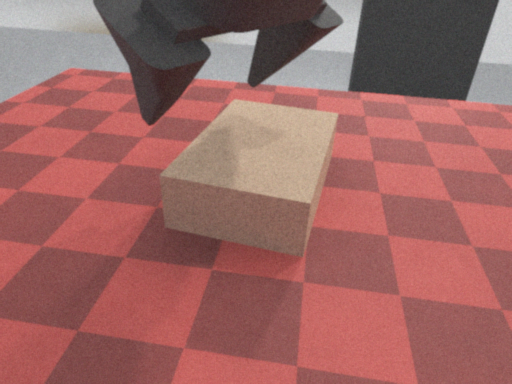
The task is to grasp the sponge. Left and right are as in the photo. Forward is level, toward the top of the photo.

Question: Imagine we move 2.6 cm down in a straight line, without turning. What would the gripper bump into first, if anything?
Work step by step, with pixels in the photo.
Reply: Path of the gripper's tip: (206, 100) to (207, 149)
Height above the table: 4.2 cm to 1.6 cm
After 1.5 cm, a finger hits the sponge at (253, 111).
Answer: The sponge
